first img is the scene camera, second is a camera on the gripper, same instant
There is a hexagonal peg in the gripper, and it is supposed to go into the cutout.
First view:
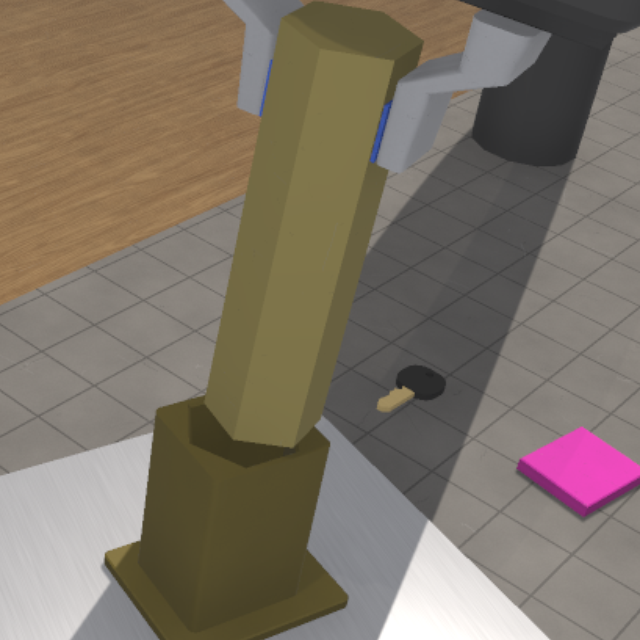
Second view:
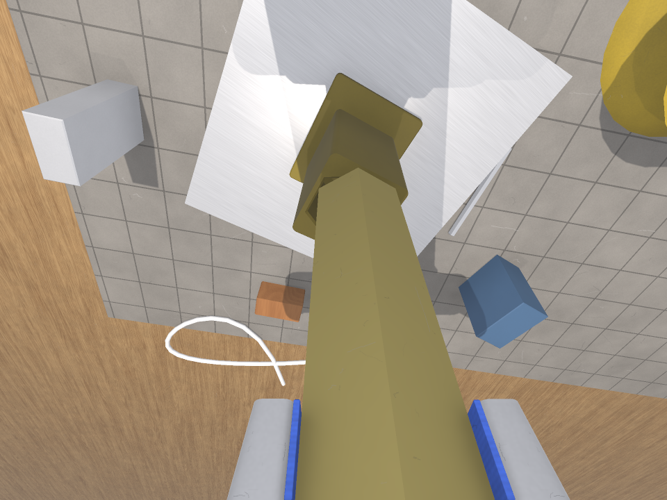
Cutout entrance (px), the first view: [242, 427]
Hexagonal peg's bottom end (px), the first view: [262, 411]
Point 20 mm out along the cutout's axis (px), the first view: [251, 377]
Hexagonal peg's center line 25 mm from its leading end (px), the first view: [277, 349]
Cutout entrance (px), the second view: [348, 211]
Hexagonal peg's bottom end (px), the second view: [356, 207]
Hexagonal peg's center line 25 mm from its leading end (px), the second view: [359, 239]
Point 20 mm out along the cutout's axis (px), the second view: [347, 235]
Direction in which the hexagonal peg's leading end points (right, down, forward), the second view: [0.00, -0.59, 0.80]
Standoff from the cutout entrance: 5.4 mm
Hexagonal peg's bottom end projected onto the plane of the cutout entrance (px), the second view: [356, 201]
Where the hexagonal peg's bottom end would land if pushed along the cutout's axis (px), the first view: [260, 424]
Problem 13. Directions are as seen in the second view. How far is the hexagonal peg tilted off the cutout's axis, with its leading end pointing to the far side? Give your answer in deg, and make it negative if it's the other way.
0.5
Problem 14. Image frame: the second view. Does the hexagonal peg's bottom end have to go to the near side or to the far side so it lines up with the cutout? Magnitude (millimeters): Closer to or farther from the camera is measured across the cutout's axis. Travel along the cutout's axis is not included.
5.0 mm to the far side
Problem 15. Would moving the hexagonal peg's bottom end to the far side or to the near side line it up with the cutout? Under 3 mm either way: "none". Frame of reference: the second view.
Far side
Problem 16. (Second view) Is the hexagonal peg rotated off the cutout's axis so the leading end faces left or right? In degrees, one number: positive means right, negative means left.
-2.4
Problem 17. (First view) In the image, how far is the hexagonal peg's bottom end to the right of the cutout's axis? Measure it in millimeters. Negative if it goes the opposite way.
5.4
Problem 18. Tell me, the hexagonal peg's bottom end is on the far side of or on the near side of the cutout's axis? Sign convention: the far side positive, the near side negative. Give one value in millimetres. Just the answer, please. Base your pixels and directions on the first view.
3.3
